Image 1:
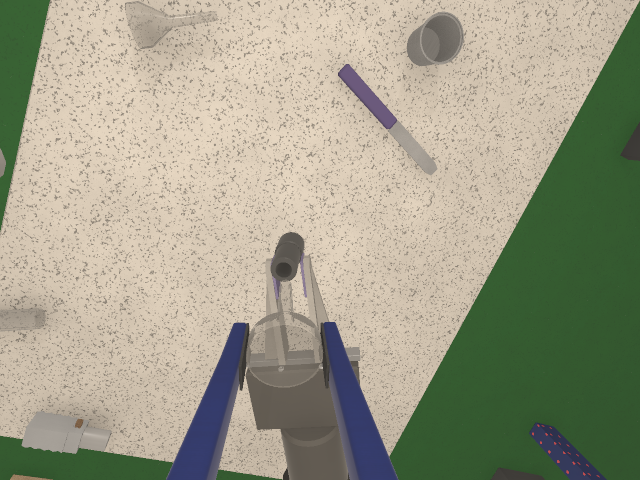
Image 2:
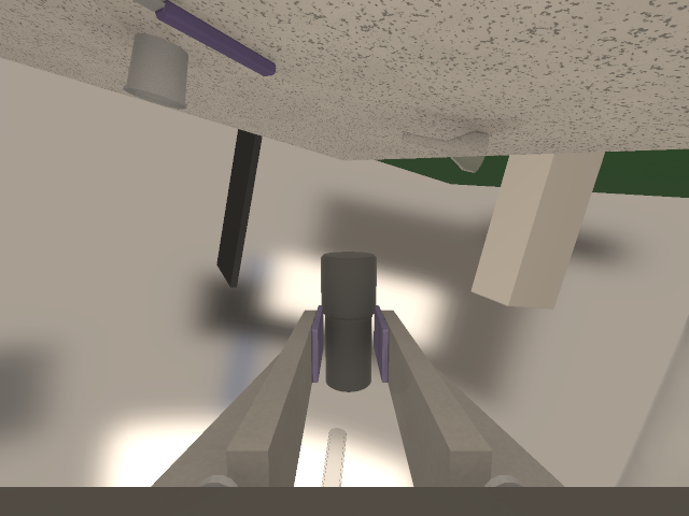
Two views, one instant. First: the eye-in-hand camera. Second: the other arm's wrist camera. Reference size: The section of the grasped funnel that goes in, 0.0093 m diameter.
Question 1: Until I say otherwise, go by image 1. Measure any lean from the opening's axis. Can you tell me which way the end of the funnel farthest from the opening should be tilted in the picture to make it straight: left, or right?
Left
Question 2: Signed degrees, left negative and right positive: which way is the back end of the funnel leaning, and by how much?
+6.6°
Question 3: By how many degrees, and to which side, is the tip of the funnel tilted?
6.6° to the left
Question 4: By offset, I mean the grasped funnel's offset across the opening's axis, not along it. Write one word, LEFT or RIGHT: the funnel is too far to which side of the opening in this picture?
RIGHT
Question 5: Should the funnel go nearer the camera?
No
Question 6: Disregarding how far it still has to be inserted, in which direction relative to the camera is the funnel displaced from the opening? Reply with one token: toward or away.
toward
